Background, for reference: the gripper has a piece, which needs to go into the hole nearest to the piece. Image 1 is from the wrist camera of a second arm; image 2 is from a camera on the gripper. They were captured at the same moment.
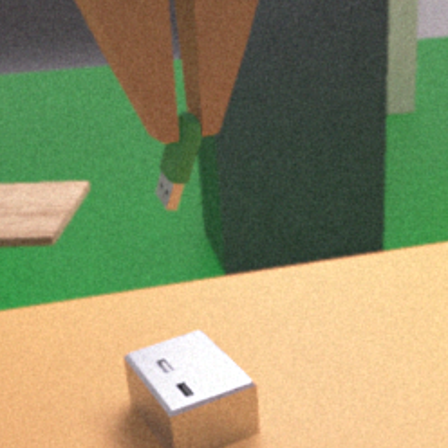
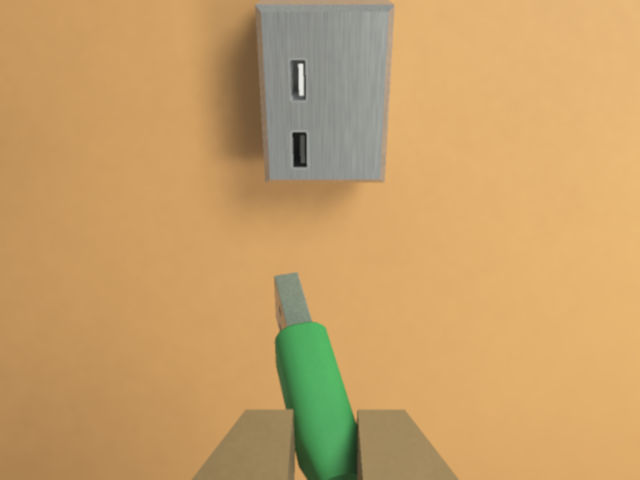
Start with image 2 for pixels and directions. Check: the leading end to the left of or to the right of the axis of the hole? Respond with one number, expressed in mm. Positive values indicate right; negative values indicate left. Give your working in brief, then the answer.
Leading end at (286, 294), hole at (299, 150)
Gap along the axis ≈ 88.2 mm
Pushed straight in, it lands at (303, 146)
Its miss has a component of 2.8 px right
Scale that way ≈ 3.01 px/mm
Offset = 2.8 / 3.01 = 0.9 mm
Final answer: 0.9
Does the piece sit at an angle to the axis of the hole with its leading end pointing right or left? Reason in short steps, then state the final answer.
Leading end at (286, 294)
30 mm back along its center line: (326, 443)
If it were straight, that would be at (272, 413)
The difference has a component of 58.9 px right
At about 6.87 px/mm, that's 58.9 / 6.87 = 8.6 mm
Its rear end leans asin(8.6 / 30) = 17° that way, so its leading end points left
Final answer: Left
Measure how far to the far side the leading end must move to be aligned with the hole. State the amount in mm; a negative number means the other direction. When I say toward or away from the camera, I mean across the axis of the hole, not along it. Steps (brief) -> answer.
Image 2: leading end at (286, 294), hole at (299, 150)
Image 1: leading end at (165, 201), hole at (185, 389)
Let g be the gap along the axis, d the offset away from image 2's camera, and s the offset to the right in image 2
s ≈ 0.9 mm
In image 2 it looks 26.9 mm out along the axis: 0.32 g + 0.95 d - 0.01 s = 26.9
In image 1 it looks 73.4 mm out along the axis: 0.82 g - 0.55 d + 0.13 s = 73.4
Solving: g = 88.4 mm, d = -1.5 mm
Final answer: 1.5
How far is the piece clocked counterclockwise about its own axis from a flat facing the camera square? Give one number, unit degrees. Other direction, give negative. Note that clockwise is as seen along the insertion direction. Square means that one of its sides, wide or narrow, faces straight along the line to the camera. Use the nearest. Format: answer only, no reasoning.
-9
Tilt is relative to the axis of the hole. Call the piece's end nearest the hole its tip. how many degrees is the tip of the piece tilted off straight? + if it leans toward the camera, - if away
+15°
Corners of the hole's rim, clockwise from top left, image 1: (174, 384), (184, 381), (196, 394), (185, 398)
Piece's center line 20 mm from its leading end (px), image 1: (178, 157)
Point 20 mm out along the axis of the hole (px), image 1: (180, 351)
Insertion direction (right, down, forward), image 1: [0.04, 0.90, 0.43]
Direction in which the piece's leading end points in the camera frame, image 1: [-0.32, 0.80, 0.50]
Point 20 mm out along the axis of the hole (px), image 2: (297, 171)
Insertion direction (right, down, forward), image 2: [0.00, -0.48, 0.88]
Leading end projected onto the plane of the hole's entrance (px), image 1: (186, 387)
